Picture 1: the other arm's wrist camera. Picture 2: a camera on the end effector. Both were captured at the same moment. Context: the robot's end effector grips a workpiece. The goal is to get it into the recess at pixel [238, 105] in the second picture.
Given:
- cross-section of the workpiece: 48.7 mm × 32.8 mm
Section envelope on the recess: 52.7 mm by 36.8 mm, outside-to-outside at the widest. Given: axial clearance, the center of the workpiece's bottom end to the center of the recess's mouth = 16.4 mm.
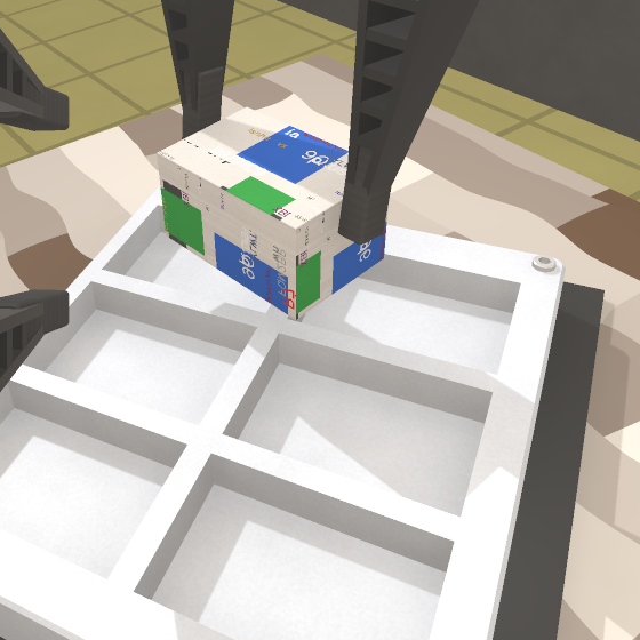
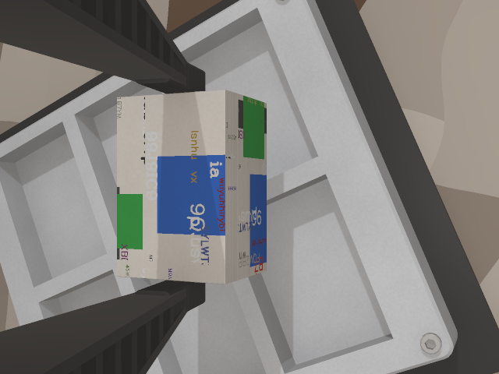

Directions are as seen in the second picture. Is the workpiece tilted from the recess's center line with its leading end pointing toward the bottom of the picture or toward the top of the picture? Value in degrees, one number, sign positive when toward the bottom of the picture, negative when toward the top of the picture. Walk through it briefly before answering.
Leading end at [216, 186]
20 mm back along its center line: [183, 186]
If it were straight, that would be at [183, 186]
The difference has a component of 0.8 px toward the bottom of the picture
At about 3.67 px/mm, that's 0.8 / 3.67 = 0.2 mm
Its rear end leans asin(0.2 / 20) = 1° that way, so its leading end points toward the top of the picture
=> -1
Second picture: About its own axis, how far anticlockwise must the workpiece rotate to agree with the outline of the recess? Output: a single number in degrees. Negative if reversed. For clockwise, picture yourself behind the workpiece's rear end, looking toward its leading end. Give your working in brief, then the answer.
Across its leading end, its midline runs from [216, 106] to [216, 267]
Matched to the recess, that would run from [188, 114] to [245, 262]
So it's rolled about 23° clockwise
=> 23
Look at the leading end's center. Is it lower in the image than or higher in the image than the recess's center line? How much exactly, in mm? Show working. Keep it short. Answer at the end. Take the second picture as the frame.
Leading end at [216, 186], recess at [238, 105]
Gap along the axis ≈ 16.4 mm
Pushed straight in, it lands at [238, 187]
Its miss has a component of 80.4 px toward the bottom of the picture
Scale that way ≈ 3.06 px/mm
Offset = 80.4 / 3.06 = 26.3 mm
=> Lower, 26.3 mm
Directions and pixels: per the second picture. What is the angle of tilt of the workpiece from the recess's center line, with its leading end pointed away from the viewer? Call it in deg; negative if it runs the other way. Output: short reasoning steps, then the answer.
If it were straight, the workpiece would be seen about 26° from end-on
It's seen about 27° from end-on
Its rear end leans 27 - 26 = 1° away from the viewer, so its leading end points toward the viewer
=> -1
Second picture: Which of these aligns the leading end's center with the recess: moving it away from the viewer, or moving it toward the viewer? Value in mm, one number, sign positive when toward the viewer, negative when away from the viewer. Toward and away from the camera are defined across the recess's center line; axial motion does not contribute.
-5.1
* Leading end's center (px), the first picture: [270, 246]
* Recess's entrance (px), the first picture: [206, 253]
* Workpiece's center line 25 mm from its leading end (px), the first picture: [268, 168]
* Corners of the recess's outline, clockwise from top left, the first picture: [157, 204], [310, 237], [265, 313], [101, 269]
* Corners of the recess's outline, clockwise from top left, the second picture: [166, 60], [257, 7], [318, 156], [219, 201]
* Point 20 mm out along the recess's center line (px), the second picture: [210, 96]
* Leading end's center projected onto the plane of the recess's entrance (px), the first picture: [271, 293]
